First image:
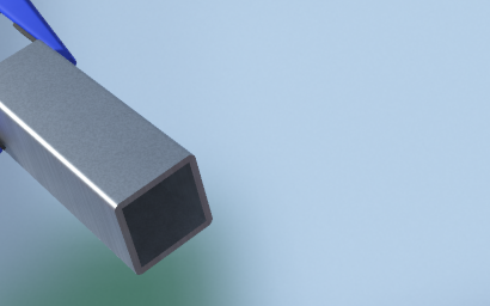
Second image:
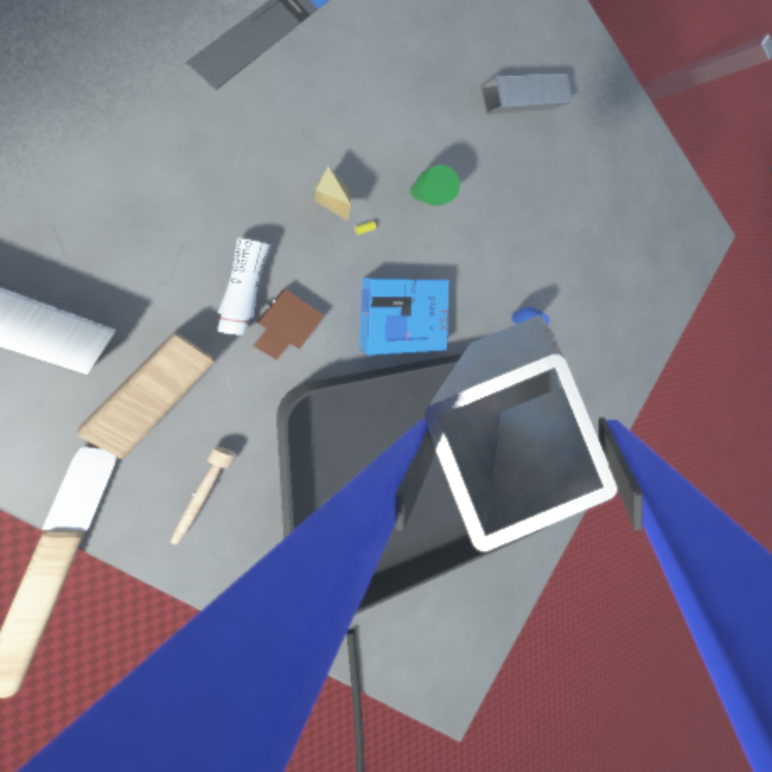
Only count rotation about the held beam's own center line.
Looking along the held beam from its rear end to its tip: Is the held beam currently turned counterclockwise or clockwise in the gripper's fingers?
counterclockwise
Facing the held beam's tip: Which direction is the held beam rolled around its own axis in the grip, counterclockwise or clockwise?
clockwise
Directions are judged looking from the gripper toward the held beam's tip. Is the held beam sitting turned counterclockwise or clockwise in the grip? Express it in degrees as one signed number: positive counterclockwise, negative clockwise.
22
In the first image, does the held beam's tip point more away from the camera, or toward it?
toward
